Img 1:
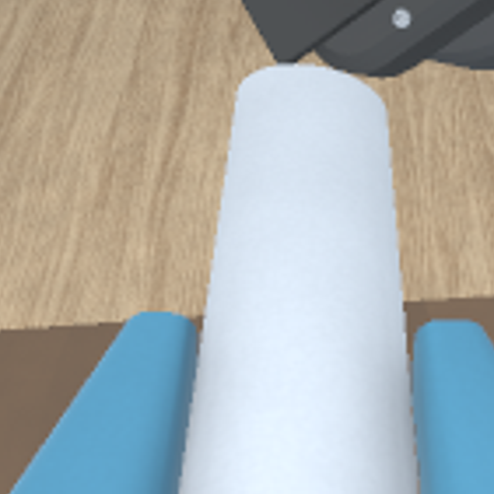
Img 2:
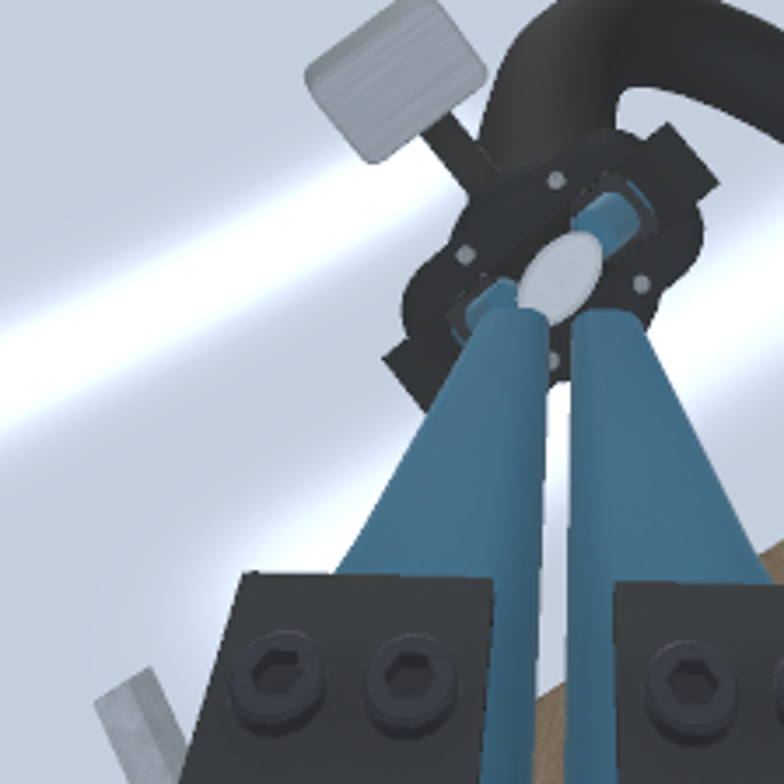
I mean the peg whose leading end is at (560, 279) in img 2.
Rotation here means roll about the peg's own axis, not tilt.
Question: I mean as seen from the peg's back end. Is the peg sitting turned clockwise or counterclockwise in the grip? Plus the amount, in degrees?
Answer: clockwise, 11.1°
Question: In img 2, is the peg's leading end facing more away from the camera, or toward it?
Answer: toward
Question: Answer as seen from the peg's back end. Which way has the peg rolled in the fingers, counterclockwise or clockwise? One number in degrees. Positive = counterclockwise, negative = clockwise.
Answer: -11.1
